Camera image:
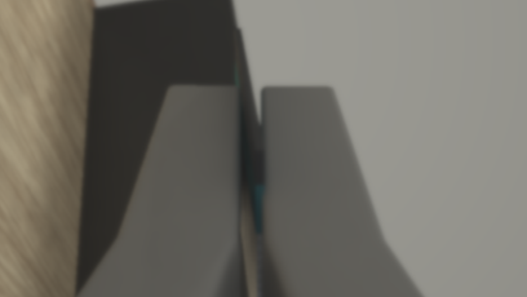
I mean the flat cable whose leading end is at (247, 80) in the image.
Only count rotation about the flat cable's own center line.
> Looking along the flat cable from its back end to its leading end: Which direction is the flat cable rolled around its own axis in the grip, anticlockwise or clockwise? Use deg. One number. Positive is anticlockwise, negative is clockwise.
-6.0
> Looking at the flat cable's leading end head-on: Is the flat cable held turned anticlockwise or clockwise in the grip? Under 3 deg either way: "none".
anticlockwise
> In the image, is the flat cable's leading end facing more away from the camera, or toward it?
toward
